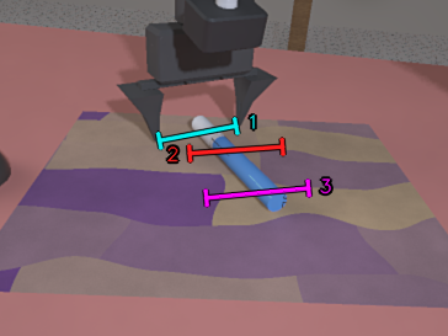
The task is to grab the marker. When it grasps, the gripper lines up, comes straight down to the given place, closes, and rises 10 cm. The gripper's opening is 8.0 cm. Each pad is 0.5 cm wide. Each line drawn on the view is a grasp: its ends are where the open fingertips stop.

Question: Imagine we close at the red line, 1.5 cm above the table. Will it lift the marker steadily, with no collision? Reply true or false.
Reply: false
